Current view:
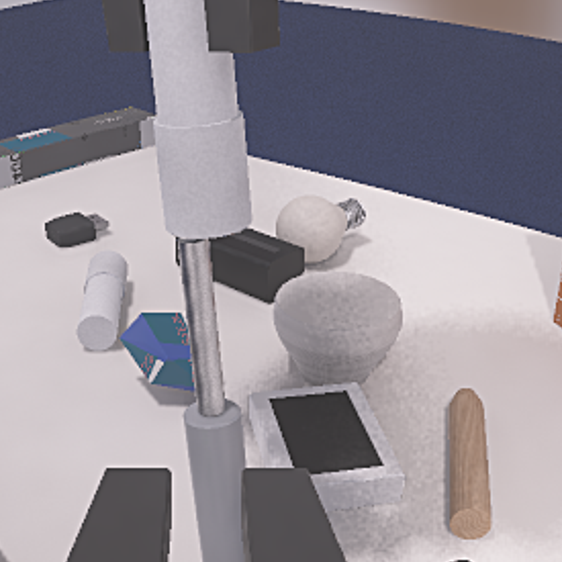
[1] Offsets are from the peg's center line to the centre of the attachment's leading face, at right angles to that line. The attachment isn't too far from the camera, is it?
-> No, it isn't.
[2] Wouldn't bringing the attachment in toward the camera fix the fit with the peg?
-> No
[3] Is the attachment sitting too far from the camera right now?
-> No
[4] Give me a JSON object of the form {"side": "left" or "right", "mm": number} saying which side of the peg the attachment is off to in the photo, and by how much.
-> {"side": "right", "mm": 3.5}
